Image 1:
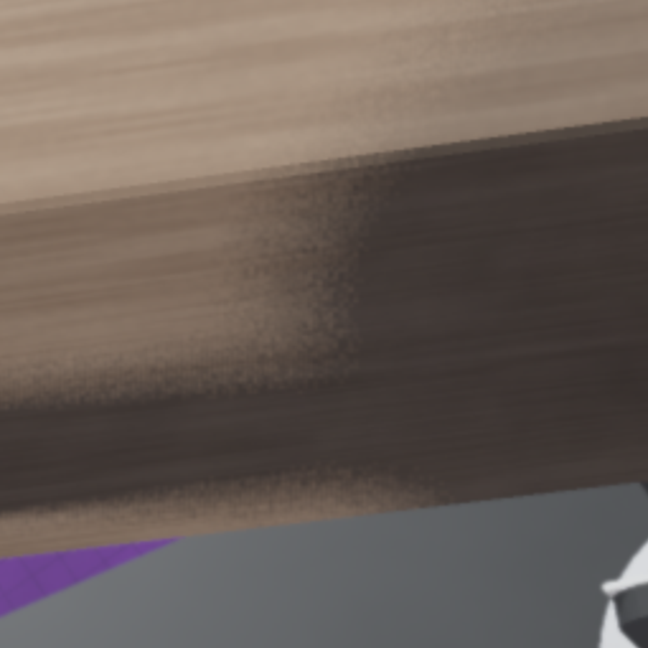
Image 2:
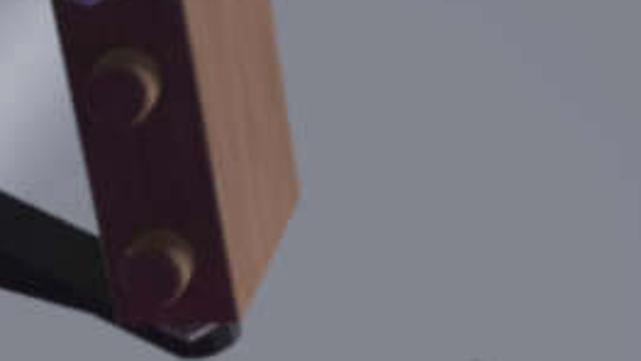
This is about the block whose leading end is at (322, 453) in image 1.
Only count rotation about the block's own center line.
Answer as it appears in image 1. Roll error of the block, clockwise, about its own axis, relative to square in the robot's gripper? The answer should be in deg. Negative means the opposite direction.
-4
